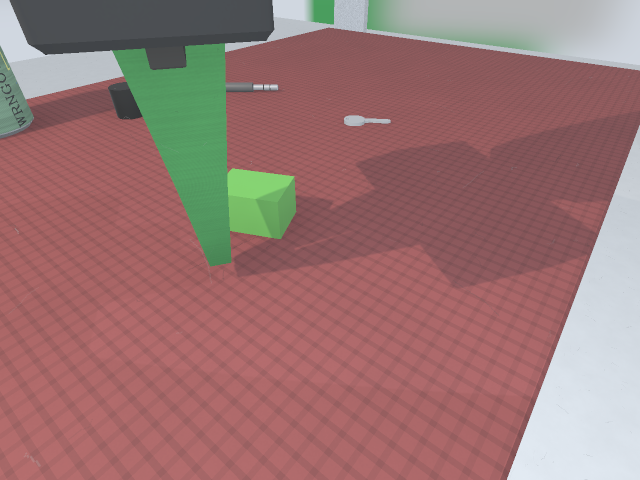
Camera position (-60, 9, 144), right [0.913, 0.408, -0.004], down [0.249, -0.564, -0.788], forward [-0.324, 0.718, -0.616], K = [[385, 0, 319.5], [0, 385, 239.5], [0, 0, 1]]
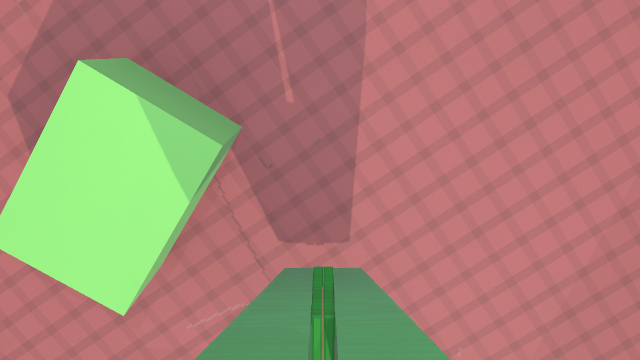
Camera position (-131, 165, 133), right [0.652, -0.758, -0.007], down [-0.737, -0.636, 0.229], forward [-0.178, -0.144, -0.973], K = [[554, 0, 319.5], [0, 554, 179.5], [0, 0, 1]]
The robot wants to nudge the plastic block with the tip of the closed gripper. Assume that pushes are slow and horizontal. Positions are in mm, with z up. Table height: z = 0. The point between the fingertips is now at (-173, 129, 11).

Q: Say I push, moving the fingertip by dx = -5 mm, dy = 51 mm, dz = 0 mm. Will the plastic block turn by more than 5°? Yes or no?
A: Yes
